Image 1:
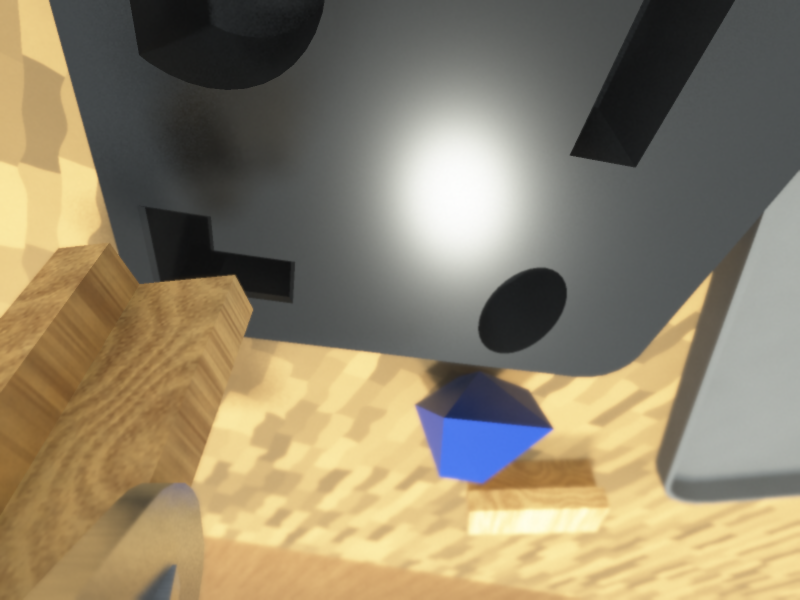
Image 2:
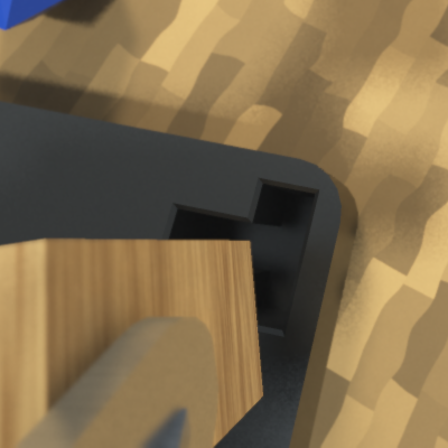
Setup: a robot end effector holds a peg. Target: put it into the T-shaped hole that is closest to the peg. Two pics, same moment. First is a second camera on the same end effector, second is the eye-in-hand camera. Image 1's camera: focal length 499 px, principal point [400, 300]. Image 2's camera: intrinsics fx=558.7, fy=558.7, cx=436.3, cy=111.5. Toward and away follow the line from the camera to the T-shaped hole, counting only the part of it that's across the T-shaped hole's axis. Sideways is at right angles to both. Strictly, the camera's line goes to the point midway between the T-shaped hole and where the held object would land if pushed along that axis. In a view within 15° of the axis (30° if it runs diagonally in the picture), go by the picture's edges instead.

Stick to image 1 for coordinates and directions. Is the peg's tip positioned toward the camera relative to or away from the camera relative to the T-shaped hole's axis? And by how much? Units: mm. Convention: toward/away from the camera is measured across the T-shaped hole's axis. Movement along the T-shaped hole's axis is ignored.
Toward, 12 mm

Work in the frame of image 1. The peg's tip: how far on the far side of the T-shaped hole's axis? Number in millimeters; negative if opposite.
-12

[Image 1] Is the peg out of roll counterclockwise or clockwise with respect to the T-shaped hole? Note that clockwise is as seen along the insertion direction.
Counterclockwise

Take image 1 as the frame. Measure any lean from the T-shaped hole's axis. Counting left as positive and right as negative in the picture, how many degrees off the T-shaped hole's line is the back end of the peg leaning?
2°

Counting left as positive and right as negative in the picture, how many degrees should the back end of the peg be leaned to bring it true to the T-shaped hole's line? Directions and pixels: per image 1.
-2°

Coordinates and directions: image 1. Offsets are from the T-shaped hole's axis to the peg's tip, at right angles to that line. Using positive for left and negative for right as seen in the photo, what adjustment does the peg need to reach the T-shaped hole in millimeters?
-7 mm

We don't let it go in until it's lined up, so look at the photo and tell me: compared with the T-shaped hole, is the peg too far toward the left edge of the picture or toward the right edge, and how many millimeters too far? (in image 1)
Toward the left edge, 7 mm

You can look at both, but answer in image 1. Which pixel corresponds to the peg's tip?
[173, 299]

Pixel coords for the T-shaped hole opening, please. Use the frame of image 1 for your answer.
[223, 273]

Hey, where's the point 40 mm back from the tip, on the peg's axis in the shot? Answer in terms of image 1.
[48, 541]

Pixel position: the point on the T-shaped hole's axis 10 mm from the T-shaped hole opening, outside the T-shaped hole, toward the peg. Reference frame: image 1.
[211, 306]

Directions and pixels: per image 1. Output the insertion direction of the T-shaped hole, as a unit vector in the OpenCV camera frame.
[0.00, -0.71, 0.70]

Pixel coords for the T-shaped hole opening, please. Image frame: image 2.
[232, 247]

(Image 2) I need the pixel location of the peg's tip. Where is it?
[180, 329]

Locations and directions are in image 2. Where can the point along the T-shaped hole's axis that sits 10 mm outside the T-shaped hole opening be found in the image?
[214, 247]

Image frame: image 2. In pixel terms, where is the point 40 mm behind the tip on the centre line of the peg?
[25, 387]

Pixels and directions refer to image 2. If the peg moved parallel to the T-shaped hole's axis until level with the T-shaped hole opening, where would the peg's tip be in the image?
[225, 314]

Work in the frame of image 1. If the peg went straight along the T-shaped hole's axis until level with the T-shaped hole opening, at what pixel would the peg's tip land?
[207, 223]

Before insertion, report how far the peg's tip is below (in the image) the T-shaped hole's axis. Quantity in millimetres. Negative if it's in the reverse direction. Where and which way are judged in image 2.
14
